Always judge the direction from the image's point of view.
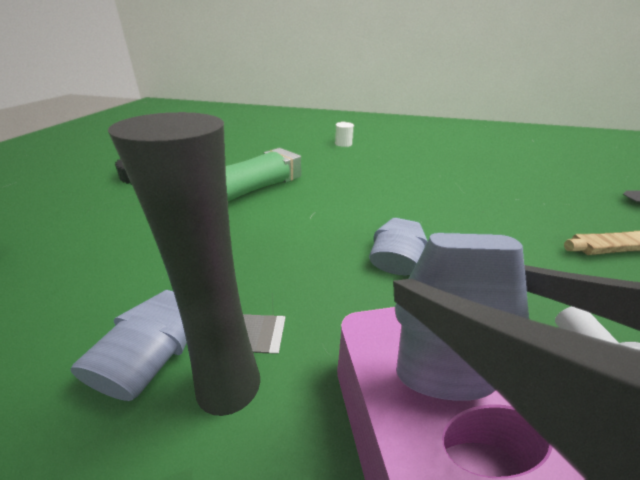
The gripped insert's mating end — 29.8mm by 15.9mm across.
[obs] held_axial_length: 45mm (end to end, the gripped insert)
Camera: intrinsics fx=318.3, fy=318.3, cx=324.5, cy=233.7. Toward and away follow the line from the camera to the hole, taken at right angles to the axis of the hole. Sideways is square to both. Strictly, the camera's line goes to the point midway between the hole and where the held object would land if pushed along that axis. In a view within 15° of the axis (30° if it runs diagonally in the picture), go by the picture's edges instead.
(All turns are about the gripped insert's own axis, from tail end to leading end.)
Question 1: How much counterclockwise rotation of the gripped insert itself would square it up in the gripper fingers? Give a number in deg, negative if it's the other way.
17
